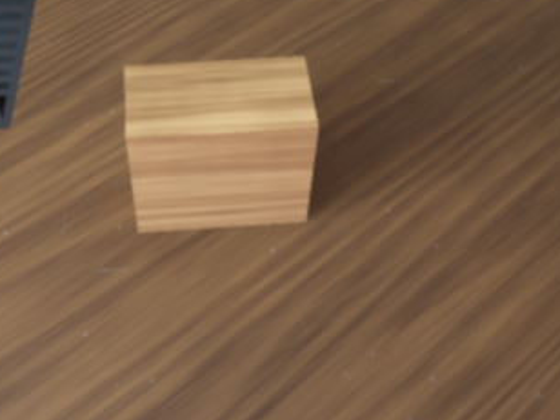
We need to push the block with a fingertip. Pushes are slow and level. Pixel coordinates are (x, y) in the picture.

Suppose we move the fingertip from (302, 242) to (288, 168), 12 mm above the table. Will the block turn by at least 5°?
Yes.
